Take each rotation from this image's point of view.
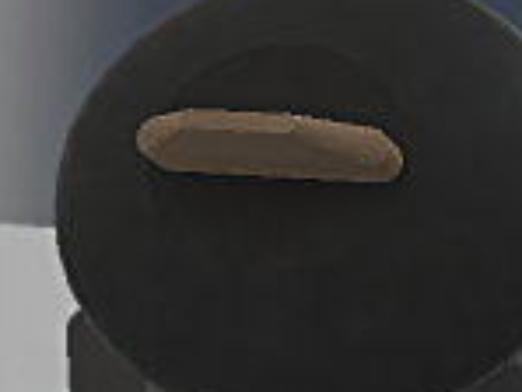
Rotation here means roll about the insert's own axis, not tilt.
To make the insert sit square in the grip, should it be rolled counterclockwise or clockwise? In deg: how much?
counterclockwise, 14°
